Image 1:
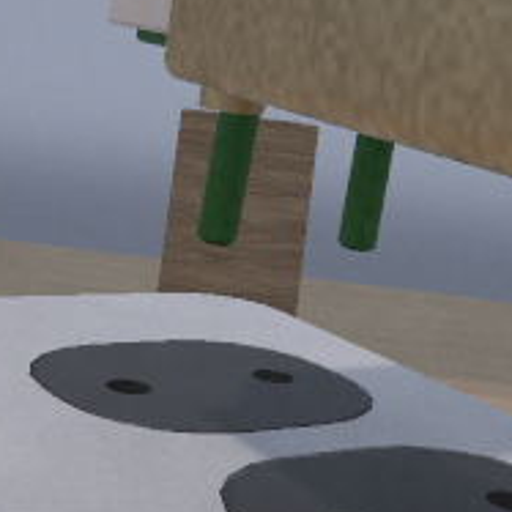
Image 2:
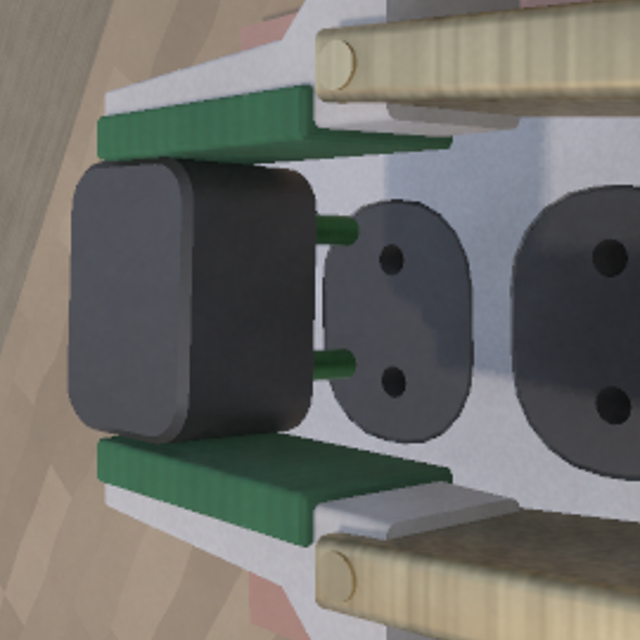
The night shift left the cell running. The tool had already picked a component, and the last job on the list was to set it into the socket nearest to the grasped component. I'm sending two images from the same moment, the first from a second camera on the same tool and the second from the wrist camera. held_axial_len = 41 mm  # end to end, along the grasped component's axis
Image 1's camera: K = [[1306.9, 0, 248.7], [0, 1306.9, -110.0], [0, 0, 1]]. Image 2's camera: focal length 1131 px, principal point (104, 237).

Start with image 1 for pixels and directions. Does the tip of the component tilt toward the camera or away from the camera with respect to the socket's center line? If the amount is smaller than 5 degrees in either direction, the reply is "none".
none

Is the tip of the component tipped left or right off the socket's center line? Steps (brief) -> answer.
Tip at (288, 244)
10 mm back along its center line: (305, 153)
If it were straight, that would be at (299, 152)
The difference has a component of 5.6 px right
At about 9.19 px/mm, that's 5.6 / 9.19 = 0.6 mm
Its rear end leans asin(0.6 / 10) = 3° that way, so its tip points left
Answer: left

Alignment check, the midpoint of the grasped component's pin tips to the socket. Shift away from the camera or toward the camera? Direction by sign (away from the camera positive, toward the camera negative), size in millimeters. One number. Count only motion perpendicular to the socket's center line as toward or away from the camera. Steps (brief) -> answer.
Image 1: tip at (288, 244), socket at (203, 381)
Image 2: tip at (348, 297), socket at (392, 320)
Let g be the gap along the axis, d the offset away from image 1's camera, and s the offset to the right in image 1
s ≈ 7.3 mm
In image 1 it looks 14.9 mm out along the axis: 0.96 g + 0.27 d - 0.01 s = 14.9
In image 2 it looks -3.7 mm across the axis (down is positive): -0.67 d - 0.75 s = -3.7
Solving: g = 16.3 mm, d = -2.6 mm
Answer: 2.6
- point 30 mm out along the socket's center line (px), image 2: (246, 329)
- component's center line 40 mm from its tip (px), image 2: (130, 297)
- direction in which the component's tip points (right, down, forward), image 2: [0.80, 0.03, 0.60]
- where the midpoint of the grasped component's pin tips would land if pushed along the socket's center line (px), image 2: (424, 294)
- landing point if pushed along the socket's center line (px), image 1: (269, 397)
